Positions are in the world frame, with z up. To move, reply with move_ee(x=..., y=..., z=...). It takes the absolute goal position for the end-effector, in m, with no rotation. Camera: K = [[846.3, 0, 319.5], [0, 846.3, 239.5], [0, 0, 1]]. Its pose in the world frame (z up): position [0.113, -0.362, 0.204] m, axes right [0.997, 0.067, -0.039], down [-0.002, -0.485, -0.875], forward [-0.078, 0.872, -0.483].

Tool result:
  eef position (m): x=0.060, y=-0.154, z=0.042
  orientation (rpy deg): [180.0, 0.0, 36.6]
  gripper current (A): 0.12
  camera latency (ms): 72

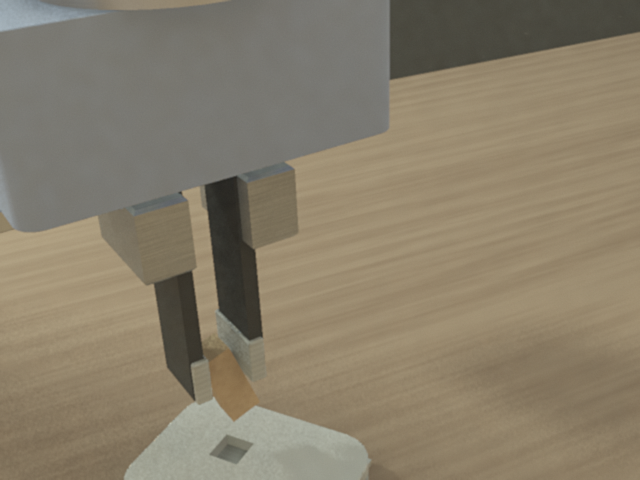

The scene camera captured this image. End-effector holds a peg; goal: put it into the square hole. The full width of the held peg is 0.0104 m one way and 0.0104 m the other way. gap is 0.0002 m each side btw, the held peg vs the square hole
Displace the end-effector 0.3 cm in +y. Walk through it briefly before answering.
Now at x=0.060, y=-0.154, z=0.042
Move by x=0.000, y=0.003, z=0.000
x: 0.060 + 0.000 = 0.060
y: -0.154 + 0.003 = -0.151
z: 0.042 + 0.000 = 0.042
Answer: move_ee(x=0.060, y=-0.151, z=0.042)
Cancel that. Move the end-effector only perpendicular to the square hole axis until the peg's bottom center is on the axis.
move_ee(x=0.056, y=-0.157, z=0.042)
